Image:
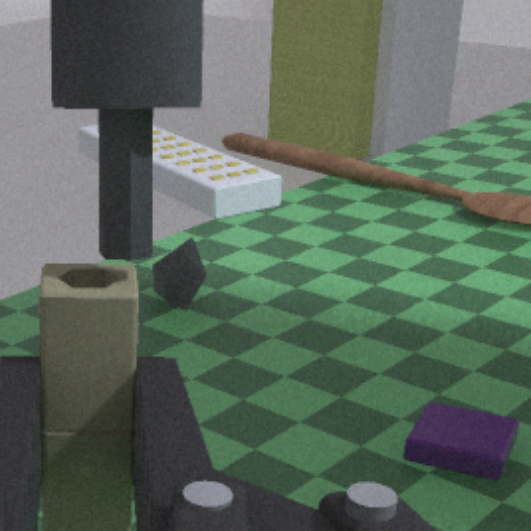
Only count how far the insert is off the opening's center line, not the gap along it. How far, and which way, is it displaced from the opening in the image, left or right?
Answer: 4.4 mm right
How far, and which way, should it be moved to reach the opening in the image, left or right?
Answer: 4.4 mm left
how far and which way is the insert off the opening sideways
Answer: 4.4 mm right
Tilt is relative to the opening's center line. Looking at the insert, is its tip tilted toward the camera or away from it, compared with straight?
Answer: toward
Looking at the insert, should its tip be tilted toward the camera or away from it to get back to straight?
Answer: away
